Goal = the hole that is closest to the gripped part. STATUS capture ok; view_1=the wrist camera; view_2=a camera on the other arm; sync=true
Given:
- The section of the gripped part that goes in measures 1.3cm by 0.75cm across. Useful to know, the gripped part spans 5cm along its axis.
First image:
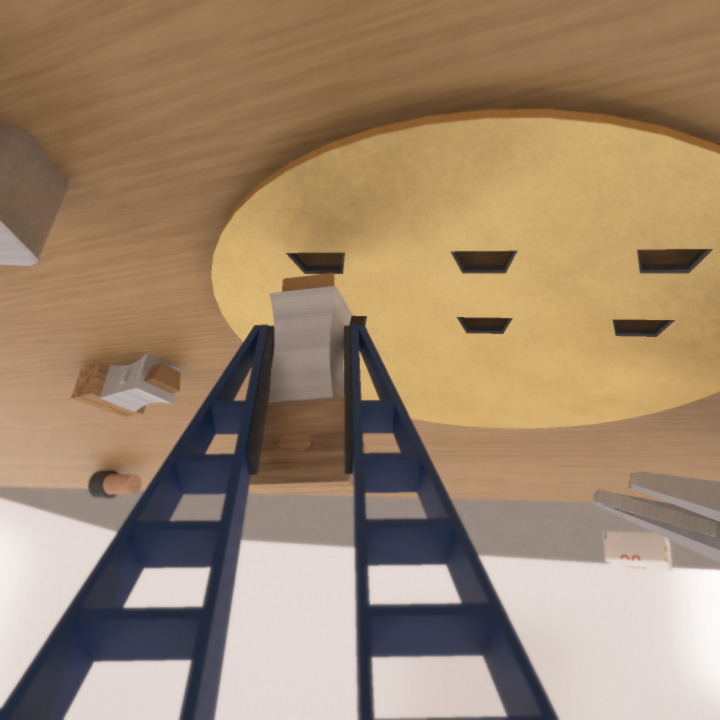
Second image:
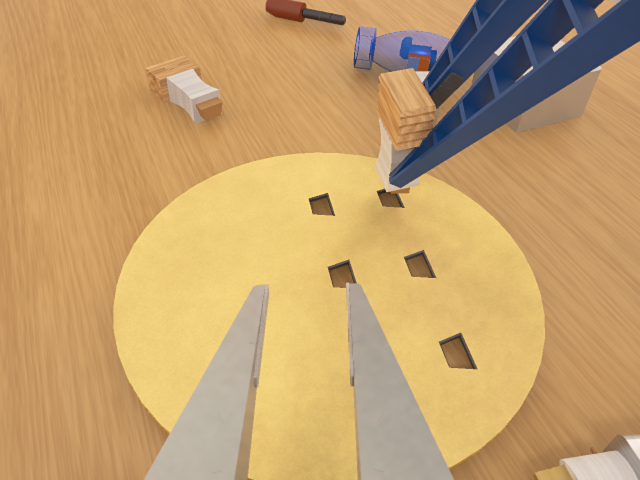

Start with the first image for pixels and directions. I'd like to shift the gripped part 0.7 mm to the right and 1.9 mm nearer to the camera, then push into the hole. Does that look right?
No. That move goes the wrong way. Tilt the gripped part's tail end 6.8° to the left and 2.2° nearer to the camera, pivoting on its tip. Roll it 2.8° clockwise, as seen from its tail end. Shift the gripped part 0.7 mm to the right and 1.9 mm further from the camera. Then slide it straight in.
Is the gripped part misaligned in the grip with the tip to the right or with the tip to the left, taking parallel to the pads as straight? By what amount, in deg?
Right, 1.3°
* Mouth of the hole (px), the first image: (319, 263)
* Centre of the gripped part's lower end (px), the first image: (313, 282)
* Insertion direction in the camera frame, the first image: [0.12, -0.90, 0.42]
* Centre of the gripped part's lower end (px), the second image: (395, 184)
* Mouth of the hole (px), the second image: (389, 197)
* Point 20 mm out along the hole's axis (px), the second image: (395, 161)
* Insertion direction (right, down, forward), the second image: [-0.03, 0.70, 0.71]
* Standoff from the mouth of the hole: 7.0 mm
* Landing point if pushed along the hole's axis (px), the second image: (393, 197)
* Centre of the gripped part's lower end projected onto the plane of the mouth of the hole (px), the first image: (317, 258)
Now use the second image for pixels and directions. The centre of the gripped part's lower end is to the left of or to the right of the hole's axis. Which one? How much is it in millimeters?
Right, 1.8 mm
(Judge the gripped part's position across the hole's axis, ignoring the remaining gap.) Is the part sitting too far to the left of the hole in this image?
No
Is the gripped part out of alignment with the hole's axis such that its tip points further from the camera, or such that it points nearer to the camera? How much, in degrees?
Further, 6.9°
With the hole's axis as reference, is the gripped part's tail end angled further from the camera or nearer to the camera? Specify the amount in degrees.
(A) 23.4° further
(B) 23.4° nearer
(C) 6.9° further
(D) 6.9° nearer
D
